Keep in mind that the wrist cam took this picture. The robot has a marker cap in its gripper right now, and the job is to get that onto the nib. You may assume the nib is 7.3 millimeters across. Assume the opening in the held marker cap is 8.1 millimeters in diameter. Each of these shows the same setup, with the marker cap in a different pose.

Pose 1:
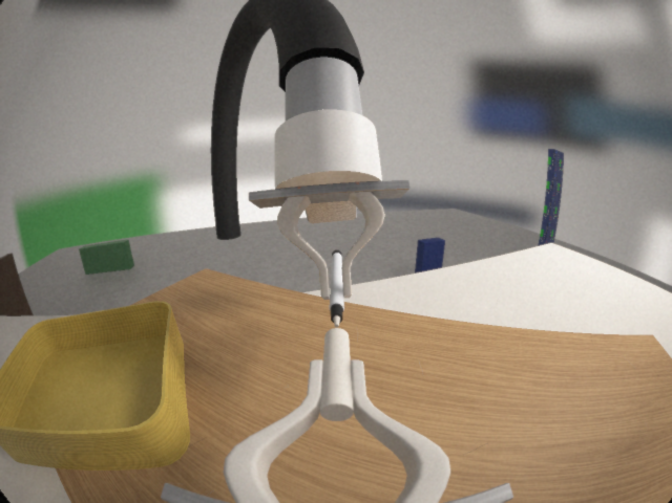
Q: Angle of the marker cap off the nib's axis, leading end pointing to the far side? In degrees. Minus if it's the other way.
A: 0
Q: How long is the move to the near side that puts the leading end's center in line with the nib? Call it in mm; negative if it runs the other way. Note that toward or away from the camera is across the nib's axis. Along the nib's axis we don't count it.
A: 0
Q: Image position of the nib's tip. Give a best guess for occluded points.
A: [336, 325]

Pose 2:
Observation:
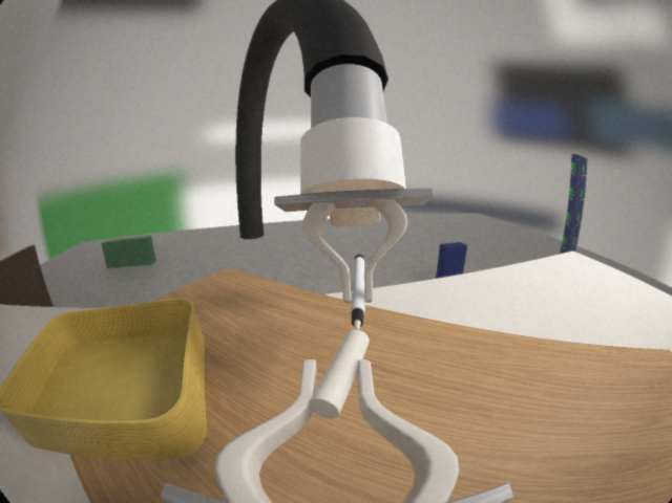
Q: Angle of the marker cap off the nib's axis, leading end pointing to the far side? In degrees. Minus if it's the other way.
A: +1
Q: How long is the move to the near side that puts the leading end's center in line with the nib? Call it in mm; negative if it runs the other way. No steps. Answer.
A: -3
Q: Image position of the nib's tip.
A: [357, 329]

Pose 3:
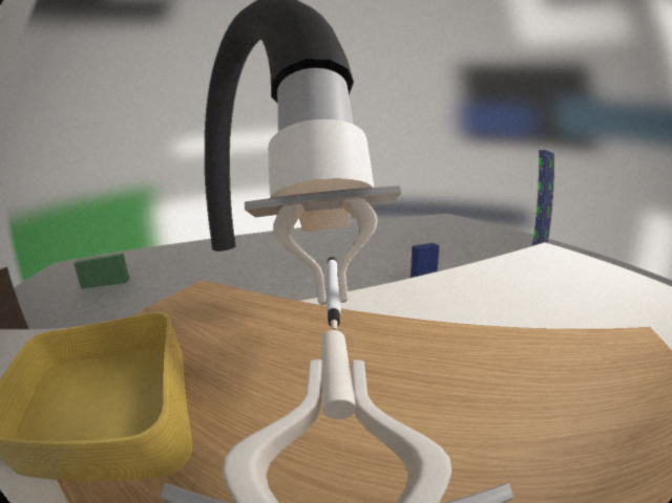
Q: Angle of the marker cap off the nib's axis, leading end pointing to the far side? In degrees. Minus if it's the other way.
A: +2
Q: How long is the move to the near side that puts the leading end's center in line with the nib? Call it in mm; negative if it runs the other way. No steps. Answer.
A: -2
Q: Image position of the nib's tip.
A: [334, 329]

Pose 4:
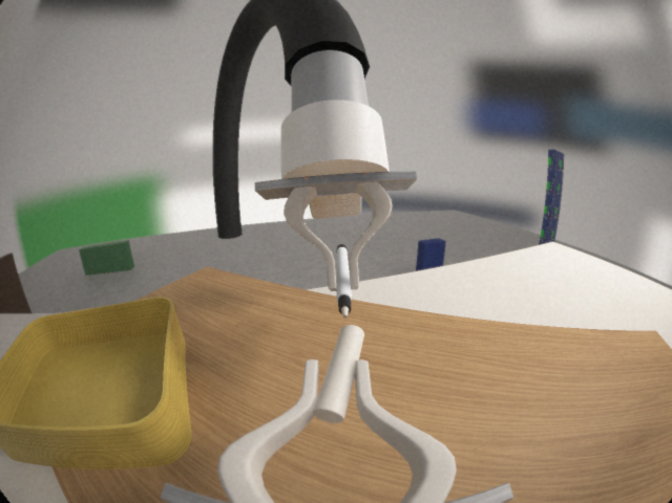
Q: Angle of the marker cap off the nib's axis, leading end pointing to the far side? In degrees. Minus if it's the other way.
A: -9
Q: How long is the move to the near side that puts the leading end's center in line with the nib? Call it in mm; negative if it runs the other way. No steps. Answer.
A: +3
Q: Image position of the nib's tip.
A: [345, 316]

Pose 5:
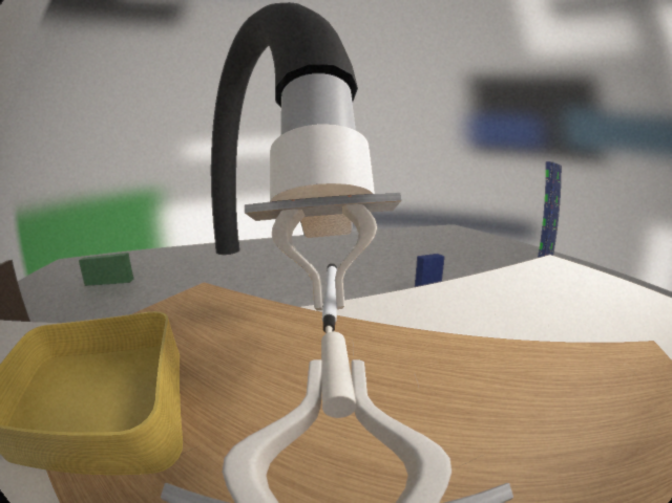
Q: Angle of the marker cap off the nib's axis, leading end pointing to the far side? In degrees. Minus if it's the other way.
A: +4
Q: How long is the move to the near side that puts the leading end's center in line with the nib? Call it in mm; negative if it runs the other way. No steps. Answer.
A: -2
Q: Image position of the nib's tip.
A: [328, 335]

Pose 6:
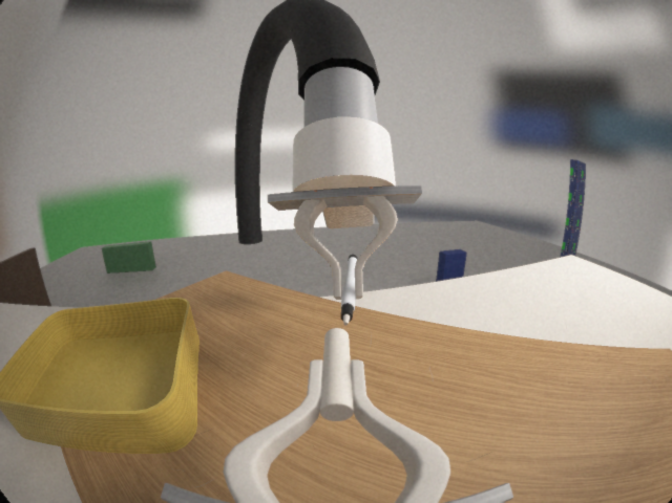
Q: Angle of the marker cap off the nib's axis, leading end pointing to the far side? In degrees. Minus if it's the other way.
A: -2
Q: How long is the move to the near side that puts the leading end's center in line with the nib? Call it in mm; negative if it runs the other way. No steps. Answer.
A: 0
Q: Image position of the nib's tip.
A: [345, 323]

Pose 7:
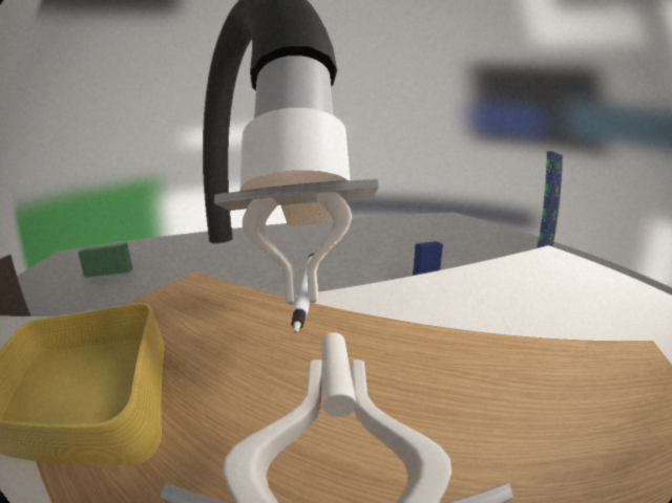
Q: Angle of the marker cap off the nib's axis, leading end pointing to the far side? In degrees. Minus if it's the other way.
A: +8
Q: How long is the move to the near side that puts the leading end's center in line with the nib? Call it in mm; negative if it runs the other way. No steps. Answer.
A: +2
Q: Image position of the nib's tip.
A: [295, 331]

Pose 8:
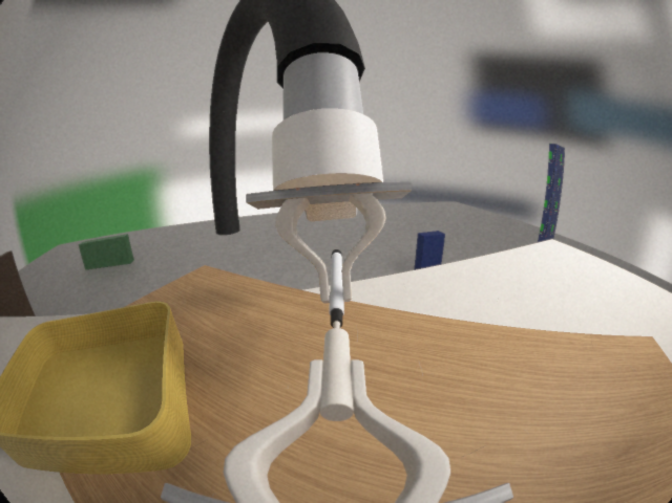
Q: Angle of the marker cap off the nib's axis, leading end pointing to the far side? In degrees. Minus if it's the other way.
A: +2
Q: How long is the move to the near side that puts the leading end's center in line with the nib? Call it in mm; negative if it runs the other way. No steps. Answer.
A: -2
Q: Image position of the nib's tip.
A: [336, 331]
